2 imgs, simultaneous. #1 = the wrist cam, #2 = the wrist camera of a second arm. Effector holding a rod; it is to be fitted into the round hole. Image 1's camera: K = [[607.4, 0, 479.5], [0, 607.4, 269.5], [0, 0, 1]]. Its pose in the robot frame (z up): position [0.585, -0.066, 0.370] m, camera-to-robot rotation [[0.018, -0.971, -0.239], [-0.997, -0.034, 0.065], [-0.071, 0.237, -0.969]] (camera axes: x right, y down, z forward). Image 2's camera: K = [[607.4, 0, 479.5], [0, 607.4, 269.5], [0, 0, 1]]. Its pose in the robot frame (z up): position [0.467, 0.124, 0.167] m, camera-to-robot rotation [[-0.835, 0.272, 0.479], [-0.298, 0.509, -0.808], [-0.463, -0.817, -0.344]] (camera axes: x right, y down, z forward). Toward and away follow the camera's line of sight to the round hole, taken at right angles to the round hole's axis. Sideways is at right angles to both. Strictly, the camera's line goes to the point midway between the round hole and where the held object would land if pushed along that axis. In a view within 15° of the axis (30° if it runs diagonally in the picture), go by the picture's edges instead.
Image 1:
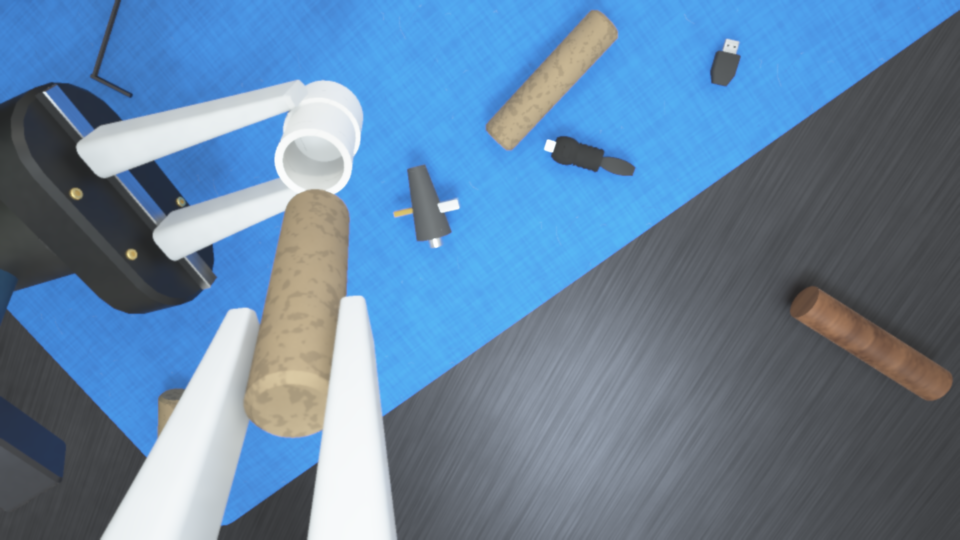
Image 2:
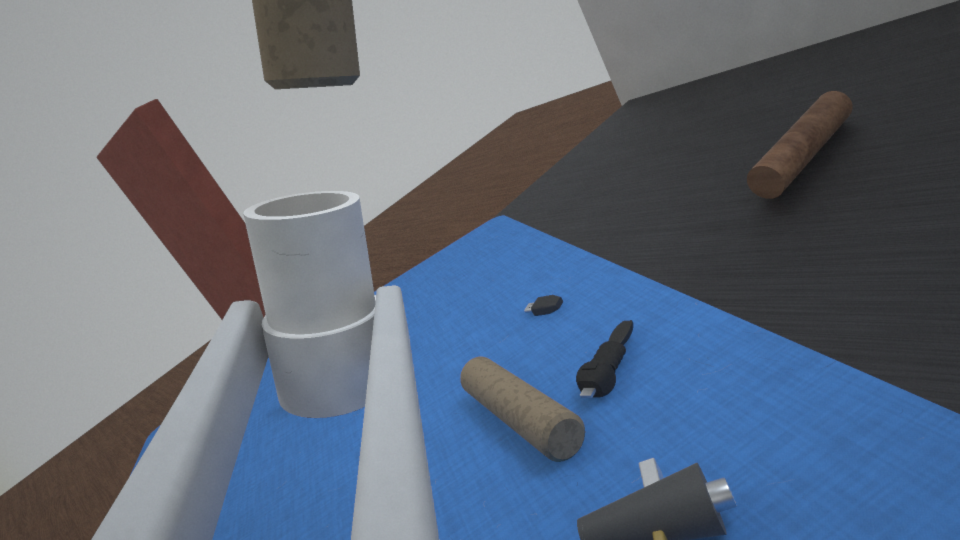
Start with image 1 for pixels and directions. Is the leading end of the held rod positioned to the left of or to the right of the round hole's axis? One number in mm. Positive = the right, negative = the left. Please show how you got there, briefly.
Tip at (317, 214), round hole at (313, 164)
Gap along the axis ≈ 26.5 mm
Pushed straight in, it lands at (326, 179)
Its miss has a component of 15.9 px to the right
Scale that way ≈ 2.82 px/mm
Offset = 15.9 / 2.82 = 5.6 mm
Answer: 5.6

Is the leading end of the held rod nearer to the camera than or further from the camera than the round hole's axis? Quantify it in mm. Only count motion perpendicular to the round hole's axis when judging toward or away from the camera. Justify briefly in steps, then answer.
Image 1: tip at (317, 214), round hole at (313, 164)
Image 2: tip at (314, 87), round hole at (302, 204)
Let g be the gap along the axis, d the offset away from image 1's camera, and s the offset to the right in image 1
s ≈ 5.6 mm
In image 1 it looks 15.6 mm out along the axis: 0.44 g + 0.9 d - 0.02 s = 15.6
In image 2 it looks 25.7 mm out along the axis: 0.98 g - 0.18 d + 0.11 s = 25.7
Solving: g = 26.4 mm, d = 4.5 mm
Answer: 4.5 mm further

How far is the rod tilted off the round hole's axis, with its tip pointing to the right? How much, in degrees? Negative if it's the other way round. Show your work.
Tip at (317, 214)
50 mm back along its center line: (306, 306)
If it were straight, that would be at (296, 304)
The difference has a component of 9.6 px to the right
At about 3.83 px/mm, that's 9.6 / 3.83 = 2.5 mm
Its rear end leans asin(2.5 / 50) = 3° that way, so its tip points to the left
Answer: -3
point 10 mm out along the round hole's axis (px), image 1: (310, 176)
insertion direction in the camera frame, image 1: [-0.10, -0.56, 0.82]
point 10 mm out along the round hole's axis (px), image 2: (294, 162)
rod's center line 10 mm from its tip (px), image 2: (308, 40)
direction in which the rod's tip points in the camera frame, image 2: [0.05, 0.95, 0.30]
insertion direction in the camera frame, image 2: [0.08, 0.94, 0.34]
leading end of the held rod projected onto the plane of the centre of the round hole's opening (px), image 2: (333, 200)

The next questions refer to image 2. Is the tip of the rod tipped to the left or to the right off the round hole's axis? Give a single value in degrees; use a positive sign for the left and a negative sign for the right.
2

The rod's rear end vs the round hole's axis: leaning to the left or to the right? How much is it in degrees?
2° right
